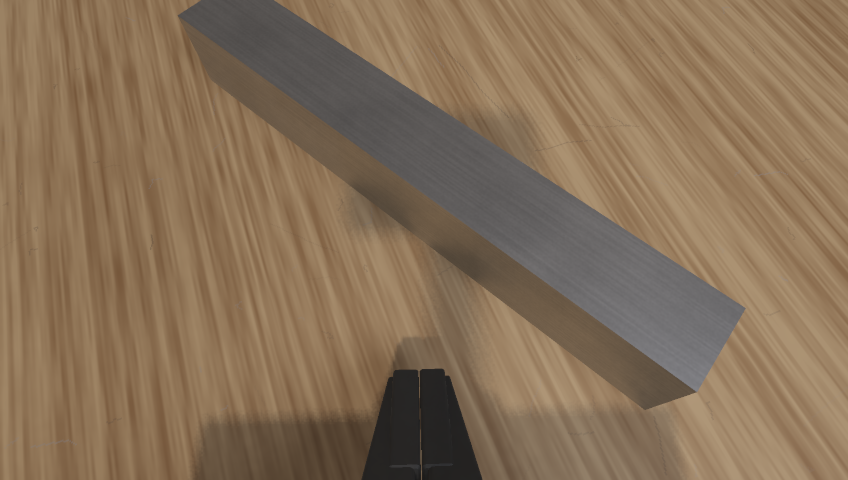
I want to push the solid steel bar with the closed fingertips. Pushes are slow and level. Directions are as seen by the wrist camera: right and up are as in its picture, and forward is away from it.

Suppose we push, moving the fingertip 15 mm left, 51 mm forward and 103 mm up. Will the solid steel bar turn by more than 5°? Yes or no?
Yes
